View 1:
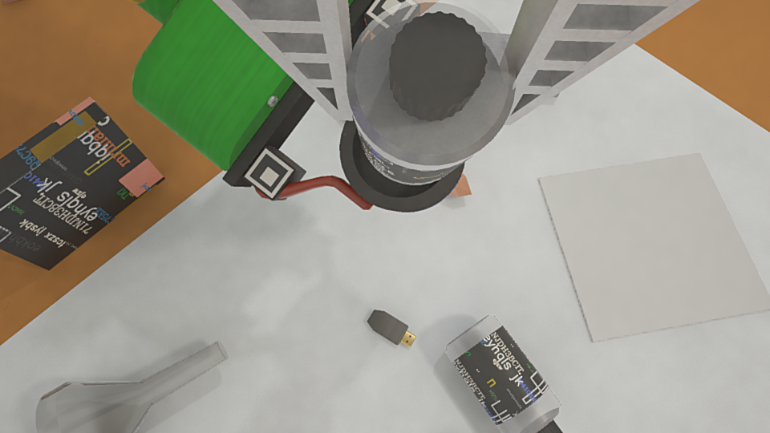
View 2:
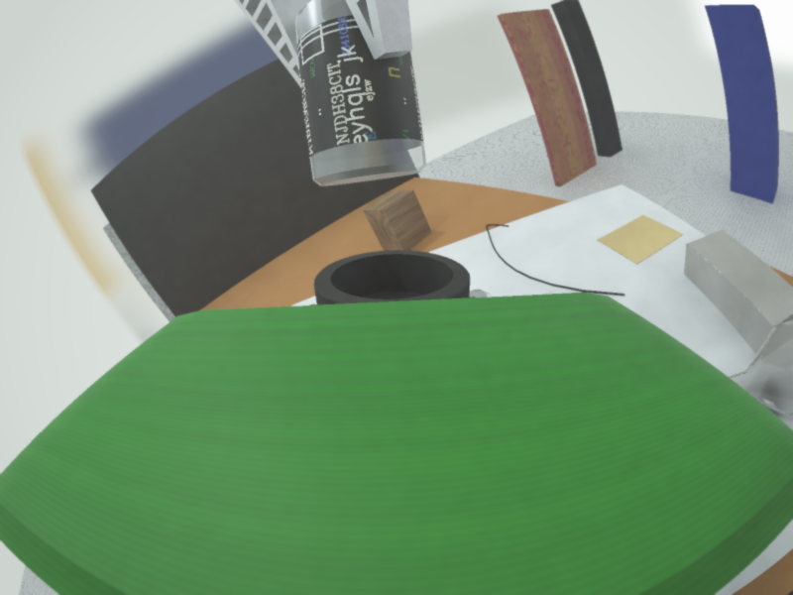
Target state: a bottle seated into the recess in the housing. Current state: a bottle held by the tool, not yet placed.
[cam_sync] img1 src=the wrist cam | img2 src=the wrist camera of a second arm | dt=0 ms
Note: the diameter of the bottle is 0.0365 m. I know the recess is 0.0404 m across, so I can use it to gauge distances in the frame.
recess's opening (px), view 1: (401, 147)
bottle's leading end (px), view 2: (370, 178)
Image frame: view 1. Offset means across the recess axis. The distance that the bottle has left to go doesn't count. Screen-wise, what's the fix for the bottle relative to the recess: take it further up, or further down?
Take it further down on the screen.
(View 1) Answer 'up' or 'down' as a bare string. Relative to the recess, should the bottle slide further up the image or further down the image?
down
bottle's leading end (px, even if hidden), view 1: (414, 131)
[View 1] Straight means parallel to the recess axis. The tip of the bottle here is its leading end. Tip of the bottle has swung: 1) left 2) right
1
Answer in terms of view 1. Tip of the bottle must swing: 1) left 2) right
2
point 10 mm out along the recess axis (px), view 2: (390, 243)
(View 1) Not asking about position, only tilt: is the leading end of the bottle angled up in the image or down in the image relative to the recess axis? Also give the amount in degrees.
0 degrees
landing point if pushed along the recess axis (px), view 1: (421, 145)
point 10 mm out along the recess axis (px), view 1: (398, 143)
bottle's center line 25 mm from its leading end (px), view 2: (360, 104)
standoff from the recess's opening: 30.6 mm
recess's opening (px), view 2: (391, 272)
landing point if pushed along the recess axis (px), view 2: (375, 267)
